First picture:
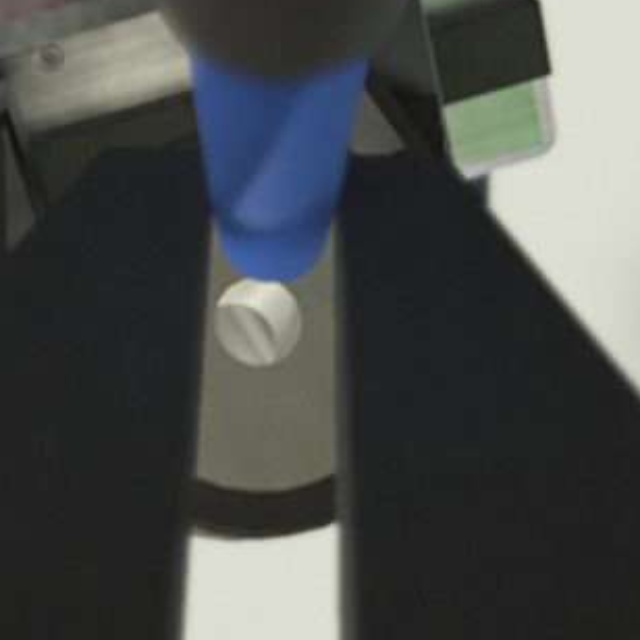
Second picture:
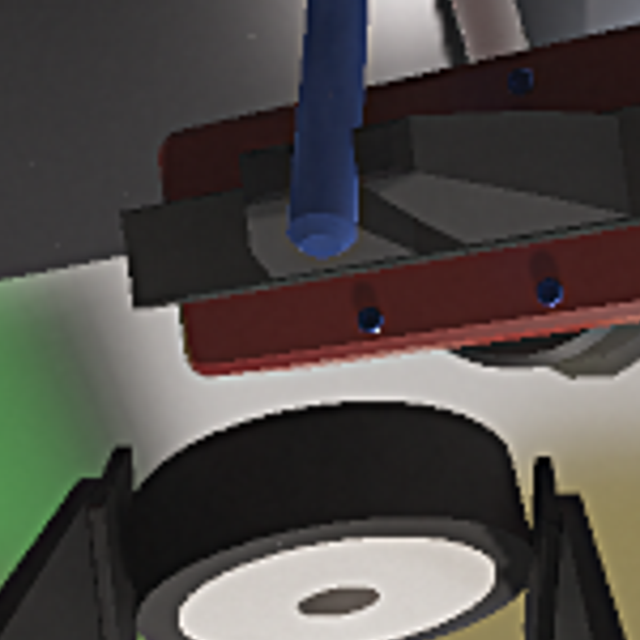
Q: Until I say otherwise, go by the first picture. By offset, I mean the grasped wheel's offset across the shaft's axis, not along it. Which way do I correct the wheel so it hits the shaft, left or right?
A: right
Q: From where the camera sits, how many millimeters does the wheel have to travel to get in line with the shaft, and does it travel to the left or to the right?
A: 1.4 mm, to the right
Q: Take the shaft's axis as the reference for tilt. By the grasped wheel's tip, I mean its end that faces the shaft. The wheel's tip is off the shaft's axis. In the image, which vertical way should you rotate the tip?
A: Down
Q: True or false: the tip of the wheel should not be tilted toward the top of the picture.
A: True
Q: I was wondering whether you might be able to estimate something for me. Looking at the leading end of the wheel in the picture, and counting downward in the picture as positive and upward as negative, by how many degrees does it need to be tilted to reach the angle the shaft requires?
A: +2°
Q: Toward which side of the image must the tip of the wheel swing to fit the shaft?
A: Left
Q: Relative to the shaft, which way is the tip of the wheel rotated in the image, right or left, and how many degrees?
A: Right, 12 degrees
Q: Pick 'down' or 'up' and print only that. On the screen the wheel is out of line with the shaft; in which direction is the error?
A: down
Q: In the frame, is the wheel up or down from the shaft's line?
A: It's down from the line in the frame.
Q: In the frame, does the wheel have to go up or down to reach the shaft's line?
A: It has to go up in the frame.
